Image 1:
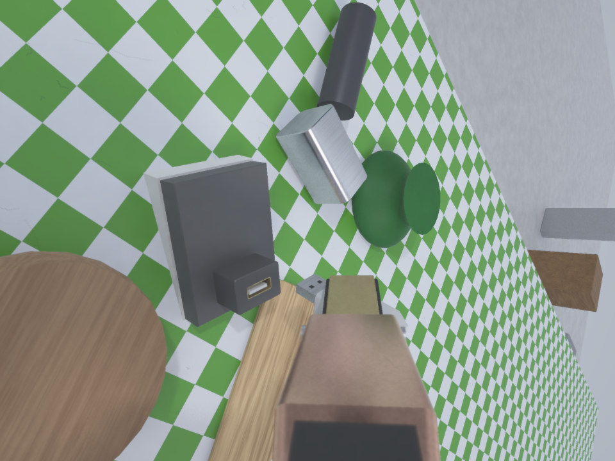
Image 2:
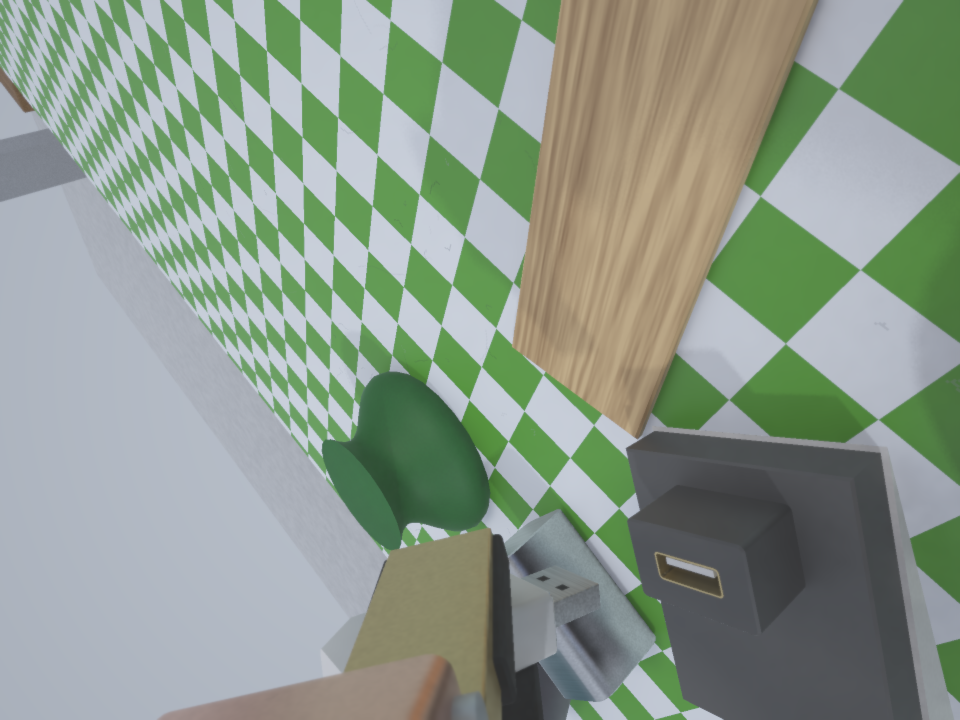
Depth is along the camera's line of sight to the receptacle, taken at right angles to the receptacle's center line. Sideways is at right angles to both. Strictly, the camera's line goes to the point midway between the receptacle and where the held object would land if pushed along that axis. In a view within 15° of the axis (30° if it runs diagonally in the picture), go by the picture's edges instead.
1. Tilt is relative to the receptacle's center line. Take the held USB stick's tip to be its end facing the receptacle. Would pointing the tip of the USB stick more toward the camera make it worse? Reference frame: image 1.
Yes
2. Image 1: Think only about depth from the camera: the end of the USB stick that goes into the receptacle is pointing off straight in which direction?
Toward the camera
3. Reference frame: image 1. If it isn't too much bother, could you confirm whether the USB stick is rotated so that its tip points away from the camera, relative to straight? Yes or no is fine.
No
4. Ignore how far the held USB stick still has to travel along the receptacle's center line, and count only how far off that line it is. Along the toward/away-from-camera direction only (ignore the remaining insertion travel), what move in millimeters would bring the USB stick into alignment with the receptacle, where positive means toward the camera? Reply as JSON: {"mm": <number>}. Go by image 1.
{"mm": 12}
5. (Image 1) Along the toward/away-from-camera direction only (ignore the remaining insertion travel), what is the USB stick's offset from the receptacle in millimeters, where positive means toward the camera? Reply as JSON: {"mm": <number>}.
{"mm": -12}
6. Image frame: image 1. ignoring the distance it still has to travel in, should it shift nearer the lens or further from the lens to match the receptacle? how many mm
nearer the lens, 12 mm
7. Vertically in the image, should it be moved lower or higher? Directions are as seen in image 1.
Lower
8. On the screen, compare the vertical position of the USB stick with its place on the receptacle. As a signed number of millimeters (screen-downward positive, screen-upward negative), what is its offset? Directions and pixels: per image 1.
-10 mm
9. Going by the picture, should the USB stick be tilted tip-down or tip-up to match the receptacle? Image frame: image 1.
tip-down
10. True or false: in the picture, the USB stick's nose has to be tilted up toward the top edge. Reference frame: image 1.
False
